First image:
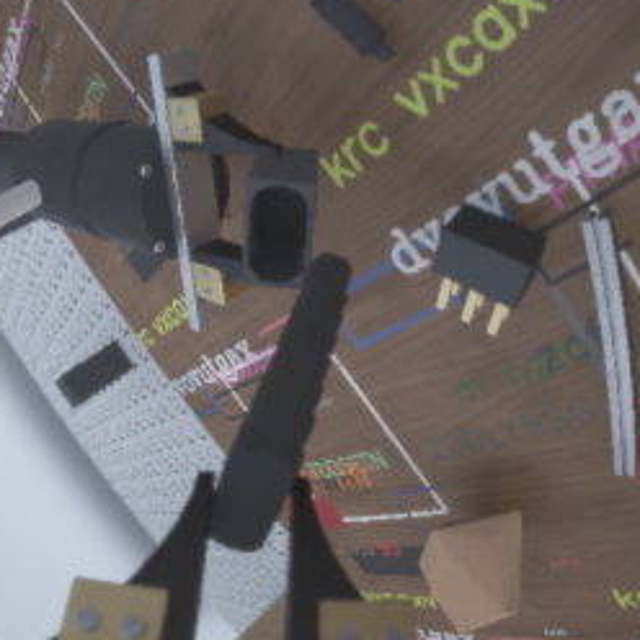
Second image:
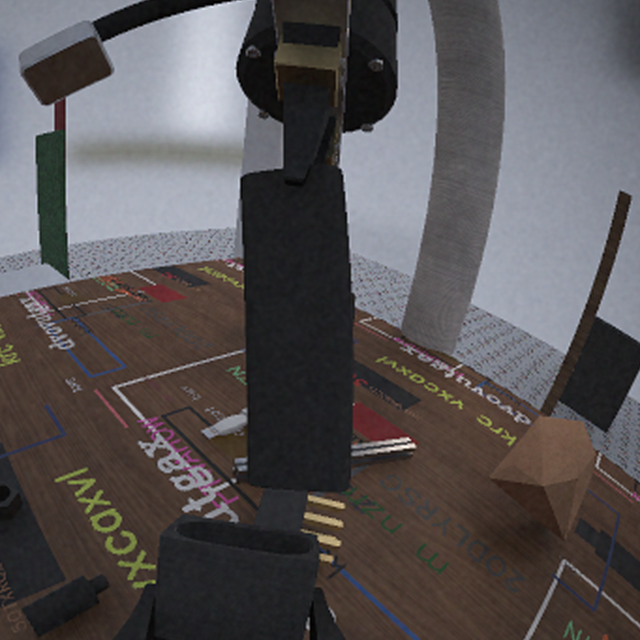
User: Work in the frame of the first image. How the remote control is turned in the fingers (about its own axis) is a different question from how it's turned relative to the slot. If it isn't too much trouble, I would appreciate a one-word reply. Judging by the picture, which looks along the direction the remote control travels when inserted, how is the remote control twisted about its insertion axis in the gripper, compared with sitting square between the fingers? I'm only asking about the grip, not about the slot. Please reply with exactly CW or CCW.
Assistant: CW

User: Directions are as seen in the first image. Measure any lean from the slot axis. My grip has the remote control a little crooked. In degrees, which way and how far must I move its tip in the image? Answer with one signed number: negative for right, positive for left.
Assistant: 7°

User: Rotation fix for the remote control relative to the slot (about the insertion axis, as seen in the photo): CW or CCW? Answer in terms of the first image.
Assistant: CCW

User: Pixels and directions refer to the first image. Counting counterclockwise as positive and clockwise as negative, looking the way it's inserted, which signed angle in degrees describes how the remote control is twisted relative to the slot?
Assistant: -10°

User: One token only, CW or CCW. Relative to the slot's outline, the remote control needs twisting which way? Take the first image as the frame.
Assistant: CCW

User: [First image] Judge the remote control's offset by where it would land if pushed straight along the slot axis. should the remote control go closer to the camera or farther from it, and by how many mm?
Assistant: closer to the camera, 12.3 mm

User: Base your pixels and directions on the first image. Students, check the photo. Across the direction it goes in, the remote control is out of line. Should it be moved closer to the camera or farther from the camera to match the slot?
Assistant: Closer

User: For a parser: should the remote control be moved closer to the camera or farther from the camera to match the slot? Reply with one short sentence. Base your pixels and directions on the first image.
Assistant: It should be moved closer to the camera.

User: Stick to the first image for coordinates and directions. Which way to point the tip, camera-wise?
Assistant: Toward the camera.

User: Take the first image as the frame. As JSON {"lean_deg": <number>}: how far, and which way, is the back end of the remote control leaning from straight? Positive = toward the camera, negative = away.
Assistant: {"lean_deg": 6}

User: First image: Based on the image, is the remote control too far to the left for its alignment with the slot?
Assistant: No
